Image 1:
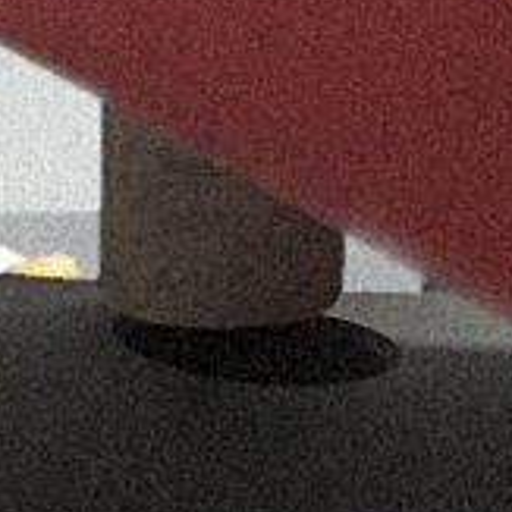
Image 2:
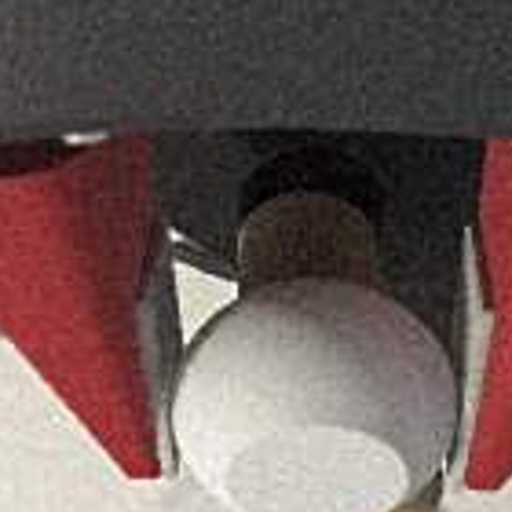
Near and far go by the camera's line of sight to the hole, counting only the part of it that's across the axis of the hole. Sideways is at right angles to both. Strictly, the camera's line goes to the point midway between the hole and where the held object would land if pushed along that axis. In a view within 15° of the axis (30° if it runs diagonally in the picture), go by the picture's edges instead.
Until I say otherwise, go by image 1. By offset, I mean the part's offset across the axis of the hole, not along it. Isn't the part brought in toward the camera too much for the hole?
No
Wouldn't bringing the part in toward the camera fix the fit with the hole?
Yes
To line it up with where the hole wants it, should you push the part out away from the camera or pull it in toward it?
Pull in
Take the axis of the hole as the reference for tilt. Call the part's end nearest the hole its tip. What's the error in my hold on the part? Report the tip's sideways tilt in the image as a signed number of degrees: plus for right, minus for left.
5°
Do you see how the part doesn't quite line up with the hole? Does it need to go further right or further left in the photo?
It needs to go further right.
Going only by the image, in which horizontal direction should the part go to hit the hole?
Rightward
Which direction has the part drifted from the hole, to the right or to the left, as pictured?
It has drifted to the left.
